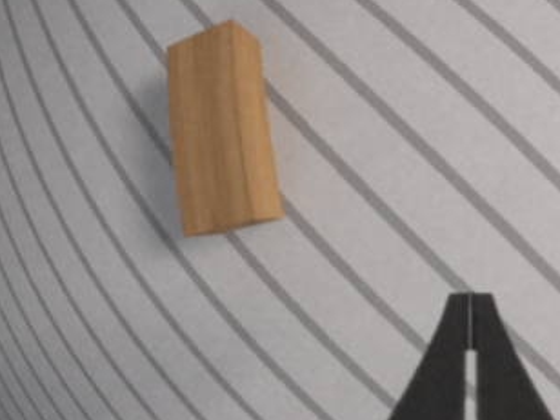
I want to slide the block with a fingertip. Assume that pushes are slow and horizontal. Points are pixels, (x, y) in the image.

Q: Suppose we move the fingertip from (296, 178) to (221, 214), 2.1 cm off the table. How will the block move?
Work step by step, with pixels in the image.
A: In the image, it goes mostly left.
The center of mass is at (220, 130). Projected to the push's height, it's at (215, 128).
The push's line passes below the center of mass.
Pushing left, below the center of mass, turns it clockwise.
Answer: It slides, and turns clockwise by about 30° (seen from above).
